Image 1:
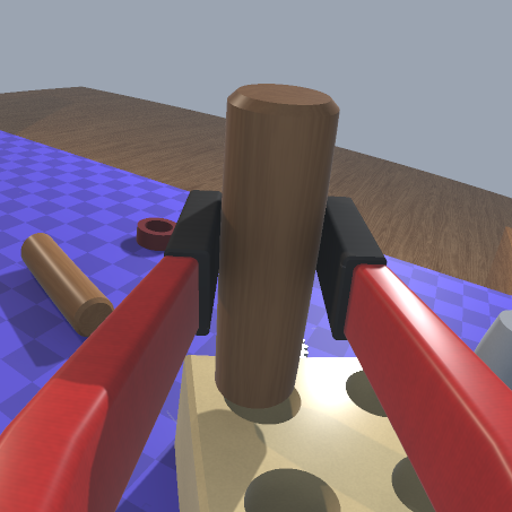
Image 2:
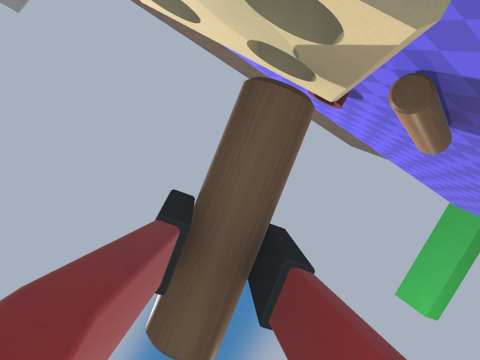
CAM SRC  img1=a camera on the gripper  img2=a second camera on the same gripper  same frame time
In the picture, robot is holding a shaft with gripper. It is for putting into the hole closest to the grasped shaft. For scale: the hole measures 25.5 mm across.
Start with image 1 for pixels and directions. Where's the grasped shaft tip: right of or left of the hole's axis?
left

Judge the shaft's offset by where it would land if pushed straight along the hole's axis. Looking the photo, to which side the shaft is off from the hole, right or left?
Left

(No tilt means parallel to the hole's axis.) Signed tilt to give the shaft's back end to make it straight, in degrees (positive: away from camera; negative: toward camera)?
+7.0°

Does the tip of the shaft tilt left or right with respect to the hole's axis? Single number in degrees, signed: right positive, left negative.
4.4

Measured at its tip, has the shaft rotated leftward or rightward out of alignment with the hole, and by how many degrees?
Rightward, 4.4°

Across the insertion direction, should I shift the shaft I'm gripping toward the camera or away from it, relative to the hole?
I should shift it away from the camera.

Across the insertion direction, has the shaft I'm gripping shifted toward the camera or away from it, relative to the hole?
It has shifted toward the camera.
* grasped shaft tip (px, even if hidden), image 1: (254, 382)
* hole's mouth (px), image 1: (262, 396)
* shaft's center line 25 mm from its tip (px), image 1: (261, 320)
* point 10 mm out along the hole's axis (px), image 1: (268, 373)
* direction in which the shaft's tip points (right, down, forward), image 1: [-0.07, 0.89, 0.45]
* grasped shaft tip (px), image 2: (281, 91)
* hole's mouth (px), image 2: (281, 61)
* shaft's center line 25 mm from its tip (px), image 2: (251, 164)
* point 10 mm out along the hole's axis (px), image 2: (266, 89)
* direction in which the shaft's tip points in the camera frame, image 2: [0.37, -0.93, 0.00]
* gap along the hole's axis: 8.7 mm
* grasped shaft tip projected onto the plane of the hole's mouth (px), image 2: (294, 66)
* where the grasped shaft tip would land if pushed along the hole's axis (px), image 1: (249, 402)

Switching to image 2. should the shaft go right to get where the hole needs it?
no
